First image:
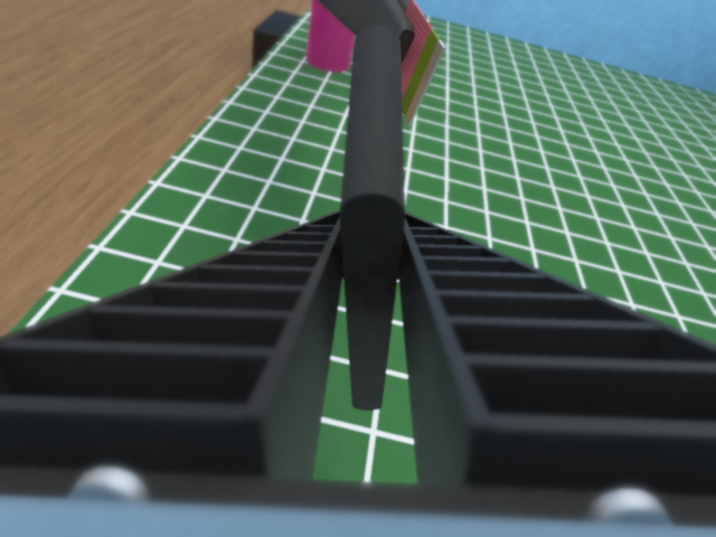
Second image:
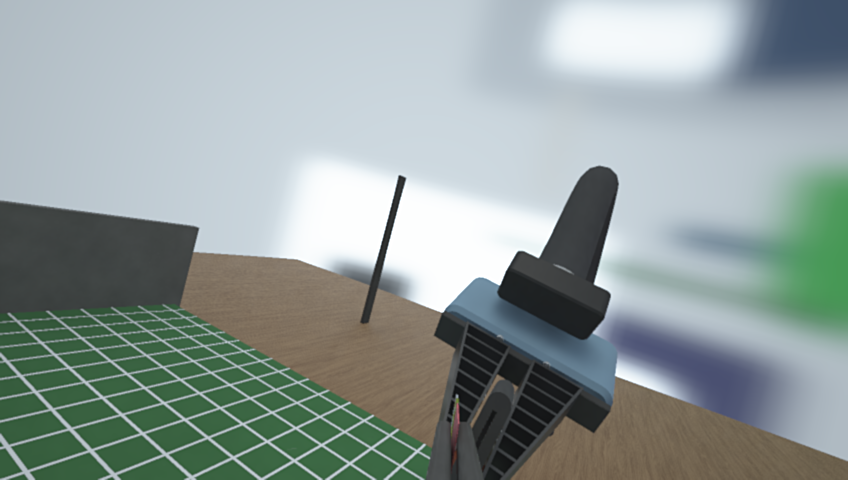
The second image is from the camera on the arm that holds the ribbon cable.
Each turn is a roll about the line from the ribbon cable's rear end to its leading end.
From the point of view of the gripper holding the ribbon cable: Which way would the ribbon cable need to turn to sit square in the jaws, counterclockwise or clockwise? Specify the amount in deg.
counterclockwise, 9 degrees

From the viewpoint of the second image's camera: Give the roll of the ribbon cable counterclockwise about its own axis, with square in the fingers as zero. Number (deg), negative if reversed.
-9

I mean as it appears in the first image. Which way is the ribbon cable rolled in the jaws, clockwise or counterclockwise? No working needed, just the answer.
counterclockwise

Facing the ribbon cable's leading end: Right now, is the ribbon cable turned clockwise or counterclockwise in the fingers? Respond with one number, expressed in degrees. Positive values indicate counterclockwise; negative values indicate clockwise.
+9

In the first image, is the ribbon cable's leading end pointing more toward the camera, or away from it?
toward
